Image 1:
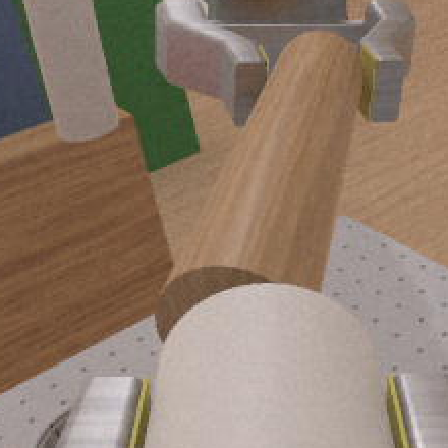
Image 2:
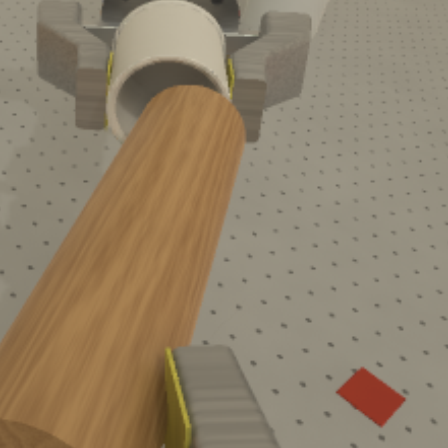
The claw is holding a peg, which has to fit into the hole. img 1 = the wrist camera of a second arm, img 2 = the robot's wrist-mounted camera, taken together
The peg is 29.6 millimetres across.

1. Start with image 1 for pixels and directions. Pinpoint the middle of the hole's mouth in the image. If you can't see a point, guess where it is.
(268, 372)

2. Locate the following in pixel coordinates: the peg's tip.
(231, 331)

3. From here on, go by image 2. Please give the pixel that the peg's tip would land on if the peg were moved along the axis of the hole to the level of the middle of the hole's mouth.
(190, 114)

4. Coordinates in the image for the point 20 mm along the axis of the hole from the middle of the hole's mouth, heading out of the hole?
(167, 143)

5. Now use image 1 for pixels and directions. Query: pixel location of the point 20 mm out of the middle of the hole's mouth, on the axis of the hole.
(267, 300)

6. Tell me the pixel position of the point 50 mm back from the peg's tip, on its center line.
(279, 191)

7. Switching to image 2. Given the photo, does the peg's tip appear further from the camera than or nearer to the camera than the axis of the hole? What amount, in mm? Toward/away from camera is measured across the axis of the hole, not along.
Further, 1.2 mm

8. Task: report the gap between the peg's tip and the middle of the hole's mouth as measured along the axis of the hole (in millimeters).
11.5 mm

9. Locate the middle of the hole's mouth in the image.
(167, 111)

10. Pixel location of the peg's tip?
(191, 133)

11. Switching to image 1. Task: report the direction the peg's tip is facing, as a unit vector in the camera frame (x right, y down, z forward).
[-0.19, 0.42, -0.88]

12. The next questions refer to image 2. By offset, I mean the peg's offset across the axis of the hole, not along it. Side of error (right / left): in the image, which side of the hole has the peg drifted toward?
Right

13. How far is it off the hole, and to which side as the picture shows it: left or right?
6.6 mm to the right

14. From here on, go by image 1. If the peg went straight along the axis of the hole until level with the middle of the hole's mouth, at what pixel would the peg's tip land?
(228, 375)

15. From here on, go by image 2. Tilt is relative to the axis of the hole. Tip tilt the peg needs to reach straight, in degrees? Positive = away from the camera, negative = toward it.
-4.4°

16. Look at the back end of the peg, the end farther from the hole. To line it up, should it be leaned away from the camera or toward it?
Away

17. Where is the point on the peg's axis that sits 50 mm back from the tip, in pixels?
(153, 220)
